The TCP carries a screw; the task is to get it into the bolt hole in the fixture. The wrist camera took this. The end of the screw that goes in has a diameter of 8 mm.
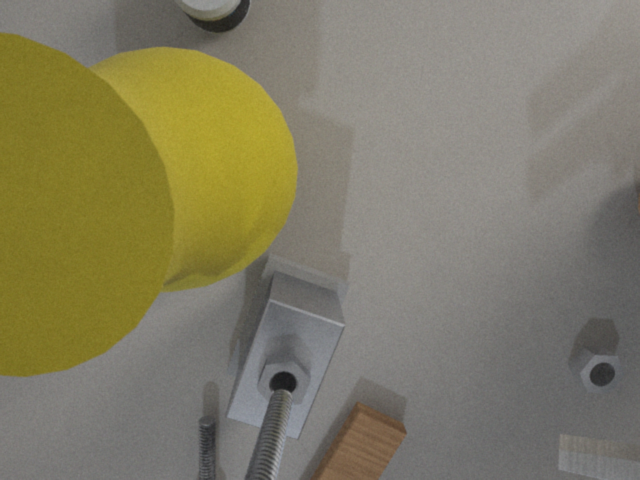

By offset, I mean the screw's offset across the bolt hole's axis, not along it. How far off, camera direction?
3.4 mm too close to the camera.
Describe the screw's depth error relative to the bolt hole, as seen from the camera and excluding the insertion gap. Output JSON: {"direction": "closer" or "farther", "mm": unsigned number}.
{"direction": "closer", "mm": 3.4}
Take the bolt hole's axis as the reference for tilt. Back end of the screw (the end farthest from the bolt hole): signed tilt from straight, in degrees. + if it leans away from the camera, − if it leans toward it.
3°
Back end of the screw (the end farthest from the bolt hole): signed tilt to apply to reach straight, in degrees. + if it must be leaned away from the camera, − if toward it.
-3°
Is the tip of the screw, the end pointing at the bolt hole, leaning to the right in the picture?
Yes
